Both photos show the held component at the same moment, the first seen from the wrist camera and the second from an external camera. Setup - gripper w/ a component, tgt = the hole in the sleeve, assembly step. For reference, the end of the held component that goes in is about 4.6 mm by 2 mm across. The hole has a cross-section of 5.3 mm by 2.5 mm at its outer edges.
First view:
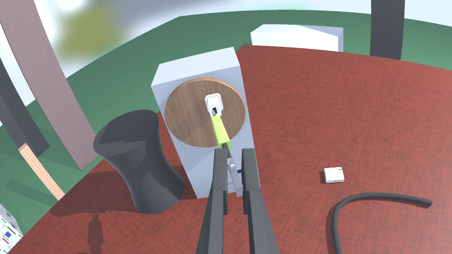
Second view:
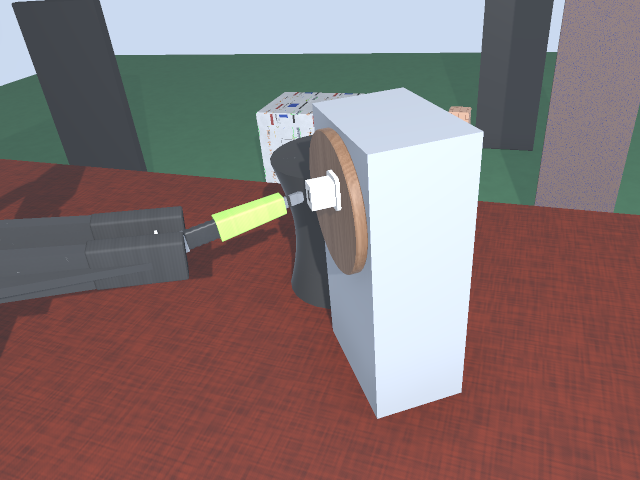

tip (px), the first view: (213, 112)
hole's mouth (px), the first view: (214, 110)
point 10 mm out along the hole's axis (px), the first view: (215, 118)
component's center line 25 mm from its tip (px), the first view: (221, 135)
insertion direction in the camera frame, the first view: [-0.08, -0.58, 0.81]
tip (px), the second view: (302, 195)
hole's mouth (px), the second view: (308, 195)
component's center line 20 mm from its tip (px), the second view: (255, 213)
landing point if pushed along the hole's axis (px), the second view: (307, 194)
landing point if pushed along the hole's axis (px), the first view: (213, 110)

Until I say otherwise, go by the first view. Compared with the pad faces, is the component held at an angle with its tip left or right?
left

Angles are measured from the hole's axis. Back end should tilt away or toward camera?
toward

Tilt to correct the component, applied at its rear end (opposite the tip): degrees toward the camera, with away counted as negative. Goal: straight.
4.7°

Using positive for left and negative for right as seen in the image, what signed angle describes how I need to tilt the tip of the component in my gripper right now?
-8.5°

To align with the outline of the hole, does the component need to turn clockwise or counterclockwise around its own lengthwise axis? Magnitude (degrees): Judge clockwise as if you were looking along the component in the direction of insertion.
Unclear from this view: probably between 23.0 deg clockwise and 10.0 deg counterclockwise. I'd look again from closer, or from another side.
